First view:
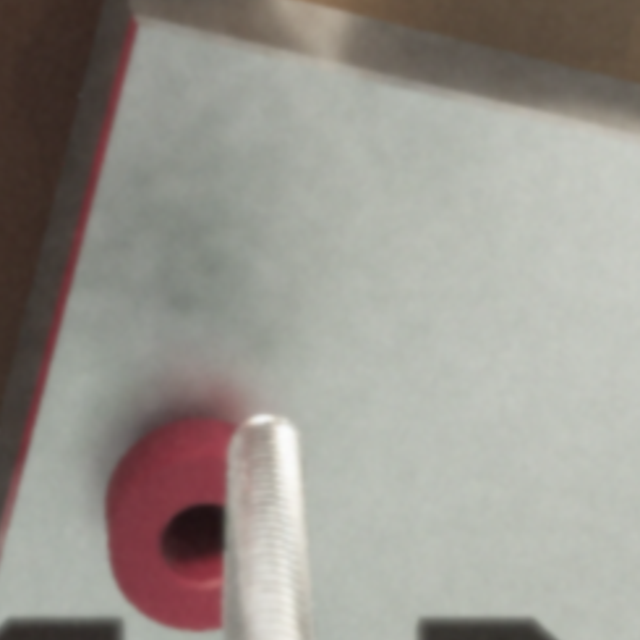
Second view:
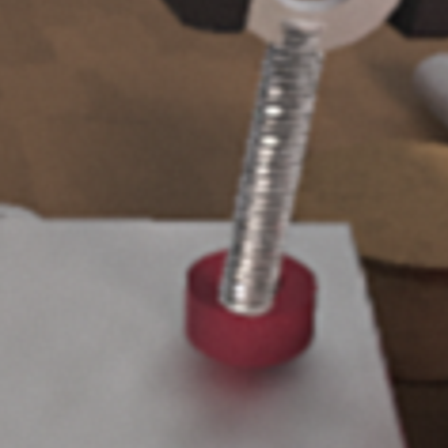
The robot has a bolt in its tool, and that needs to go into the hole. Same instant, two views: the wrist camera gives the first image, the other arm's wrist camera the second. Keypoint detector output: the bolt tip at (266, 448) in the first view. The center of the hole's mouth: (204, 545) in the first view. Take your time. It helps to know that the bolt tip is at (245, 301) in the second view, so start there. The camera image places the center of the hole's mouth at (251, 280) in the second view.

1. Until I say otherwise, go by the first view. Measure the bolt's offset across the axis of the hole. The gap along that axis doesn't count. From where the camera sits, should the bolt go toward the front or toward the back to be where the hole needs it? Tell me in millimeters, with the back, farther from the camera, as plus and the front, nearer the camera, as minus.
+9 mm
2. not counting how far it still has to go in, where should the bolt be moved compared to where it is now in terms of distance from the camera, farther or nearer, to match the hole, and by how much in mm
farther, 9 mm
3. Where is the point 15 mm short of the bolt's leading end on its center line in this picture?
(267, 549)
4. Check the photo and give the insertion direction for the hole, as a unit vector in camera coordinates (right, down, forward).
[-0.13, -0.24, 0.96]
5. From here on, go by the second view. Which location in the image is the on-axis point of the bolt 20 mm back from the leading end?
(277, 139)
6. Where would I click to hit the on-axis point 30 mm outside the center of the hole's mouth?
(265, 48)
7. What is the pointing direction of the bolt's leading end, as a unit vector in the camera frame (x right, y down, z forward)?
[-0.11, 0.89, 0.45]
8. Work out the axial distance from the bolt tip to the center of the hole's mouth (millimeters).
4
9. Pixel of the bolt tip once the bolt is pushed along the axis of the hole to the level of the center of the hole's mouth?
(243, 333)
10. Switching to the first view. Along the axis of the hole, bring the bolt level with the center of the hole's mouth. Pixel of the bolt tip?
(259, 424)
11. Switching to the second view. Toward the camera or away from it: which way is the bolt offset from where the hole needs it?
Toward
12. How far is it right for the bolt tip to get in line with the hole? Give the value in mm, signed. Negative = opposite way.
1
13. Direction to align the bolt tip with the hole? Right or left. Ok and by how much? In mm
1 mm right
